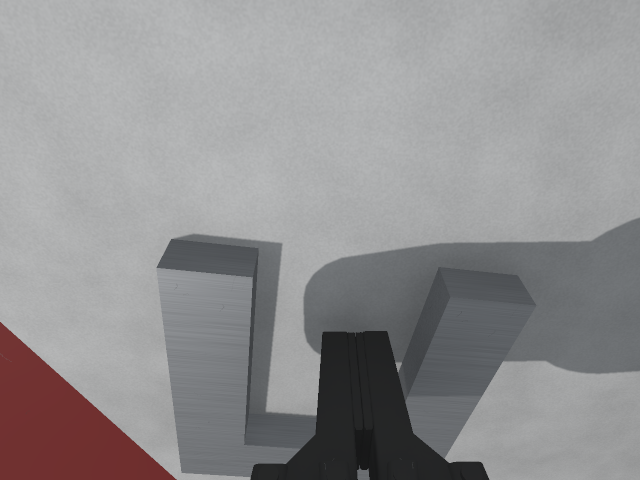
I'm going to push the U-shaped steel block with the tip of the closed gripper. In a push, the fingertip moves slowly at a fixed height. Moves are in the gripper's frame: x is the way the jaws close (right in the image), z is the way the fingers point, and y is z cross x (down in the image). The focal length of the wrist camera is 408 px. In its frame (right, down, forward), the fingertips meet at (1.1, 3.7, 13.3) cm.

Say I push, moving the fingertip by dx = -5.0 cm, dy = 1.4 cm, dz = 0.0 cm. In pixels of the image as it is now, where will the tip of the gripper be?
(206, 382)

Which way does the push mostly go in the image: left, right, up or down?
left

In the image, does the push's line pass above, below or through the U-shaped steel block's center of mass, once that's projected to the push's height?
Above it

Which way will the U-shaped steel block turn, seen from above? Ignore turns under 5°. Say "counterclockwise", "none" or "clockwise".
counterclockwise

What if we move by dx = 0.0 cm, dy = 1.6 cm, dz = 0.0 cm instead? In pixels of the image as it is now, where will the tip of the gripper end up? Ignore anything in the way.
(351, 384)

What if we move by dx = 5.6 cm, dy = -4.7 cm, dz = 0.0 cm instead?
(579, 235)
